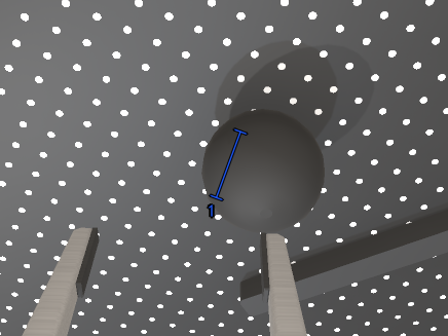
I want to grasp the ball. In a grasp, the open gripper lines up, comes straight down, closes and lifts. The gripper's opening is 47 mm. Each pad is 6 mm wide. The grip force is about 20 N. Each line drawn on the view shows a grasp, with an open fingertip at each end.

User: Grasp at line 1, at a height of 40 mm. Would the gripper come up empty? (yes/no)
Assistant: yes
